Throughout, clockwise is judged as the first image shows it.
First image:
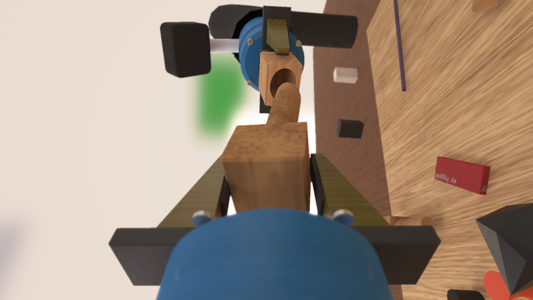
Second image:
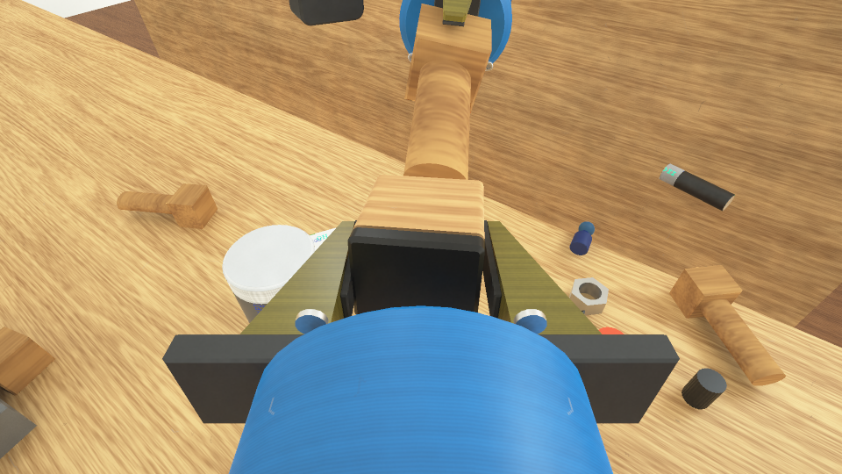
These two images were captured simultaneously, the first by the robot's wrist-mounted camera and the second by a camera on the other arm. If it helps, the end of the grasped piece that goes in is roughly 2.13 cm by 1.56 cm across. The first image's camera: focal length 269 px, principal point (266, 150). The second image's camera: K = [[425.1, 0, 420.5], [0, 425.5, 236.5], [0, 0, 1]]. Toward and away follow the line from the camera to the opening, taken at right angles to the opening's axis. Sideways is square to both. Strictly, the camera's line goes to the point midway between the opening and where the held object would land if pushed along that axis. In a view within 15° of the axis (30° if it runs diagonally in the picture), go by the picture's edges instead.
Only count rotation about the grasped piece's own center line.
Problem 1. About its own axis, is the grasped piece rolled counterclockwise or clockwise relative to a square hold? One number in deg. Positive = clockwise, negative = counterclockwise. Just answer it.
-7
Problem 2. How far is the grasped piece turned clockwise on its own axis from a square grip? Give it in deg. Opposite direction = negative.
-7
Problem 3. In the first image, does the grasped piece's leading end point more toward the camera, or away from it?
away
